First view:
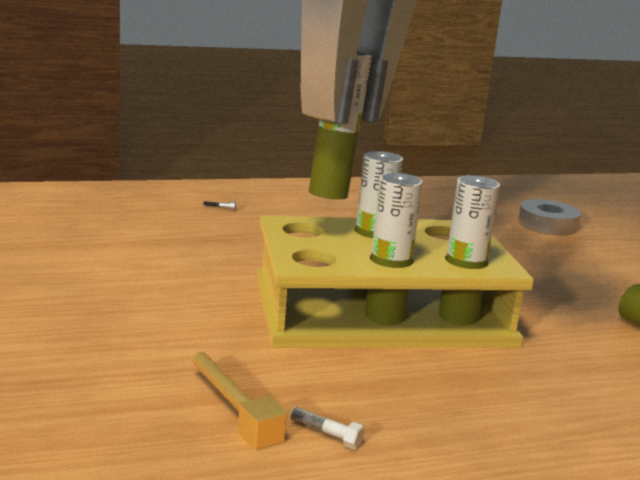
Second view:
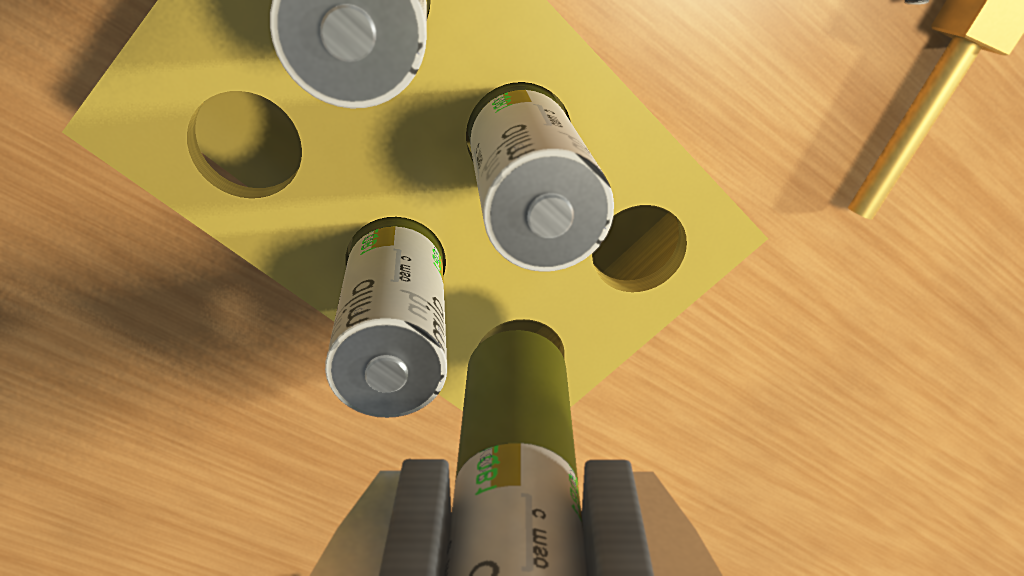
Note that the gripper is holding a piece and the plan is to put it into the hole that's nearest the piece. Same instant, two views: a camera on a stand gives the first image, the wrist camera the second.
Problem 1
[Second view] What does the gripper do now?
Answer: Swing the piece's rear end 6° to the right, pivoting on its tip. Shift the piece 0.0011 m to the right and 0.0107 m away from the viewer. Then push it straight in.
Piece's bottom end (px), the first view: (328,194)
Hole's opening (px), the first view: (303,229)
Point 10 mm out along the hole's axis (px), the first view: (304,209)
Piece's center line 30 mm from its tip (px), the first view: (338,130)
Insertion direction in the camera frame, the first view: [-0.08, 0.93, 0.36]
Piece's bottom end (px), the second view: (516,371)
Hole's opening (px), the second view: (519,358)
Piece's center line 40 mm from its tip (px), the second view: (516,539)
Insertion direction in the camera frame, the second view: [-0.10, -0.47, 0.87]
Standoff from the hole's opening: 0.0194 m
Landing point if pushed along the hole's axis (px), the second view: (506,317)
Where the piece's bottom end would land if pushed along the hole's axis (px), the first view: (324,234)
